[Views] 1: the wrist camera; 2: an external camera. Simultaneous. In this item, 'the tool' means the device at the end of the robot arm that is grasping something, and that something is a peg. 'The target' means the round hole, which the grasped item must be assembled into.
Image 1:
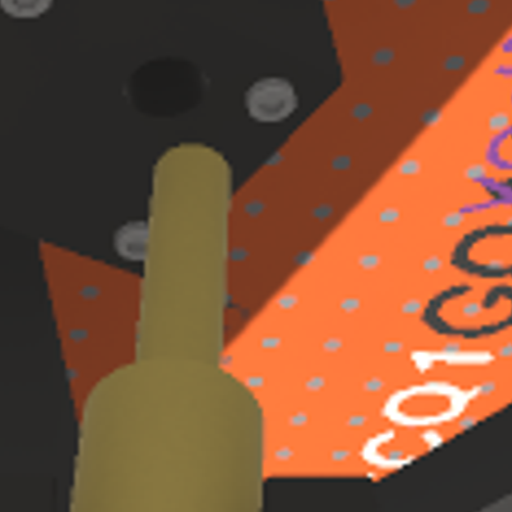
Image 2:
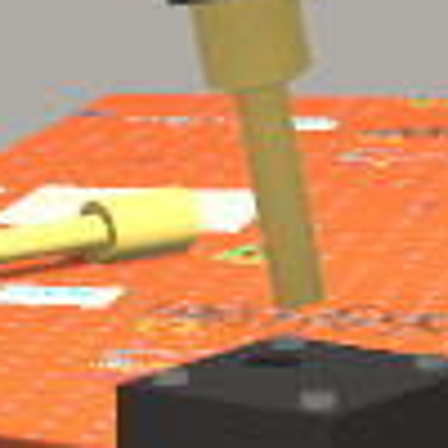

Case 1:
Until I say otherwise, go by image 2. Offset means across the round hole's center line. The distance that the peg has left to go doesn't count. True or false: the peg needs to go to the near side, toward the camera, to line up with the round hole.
True
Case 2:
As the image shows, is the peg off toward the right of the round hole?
Yes
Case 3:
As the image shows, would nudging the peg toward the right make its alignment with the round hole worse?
Yes
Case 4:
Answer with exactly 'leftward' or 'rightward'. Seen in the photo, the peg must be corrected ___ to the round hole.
leftward
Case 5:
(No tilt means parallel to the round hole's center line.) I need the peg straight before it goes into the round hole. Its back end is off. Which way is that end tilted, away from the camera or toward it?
Toward the camera.
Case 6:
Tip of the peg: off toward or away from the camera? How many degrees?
Away, 10°
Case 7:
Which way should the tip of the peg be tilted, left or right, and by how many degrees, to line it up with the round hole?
Left, 10 degrees
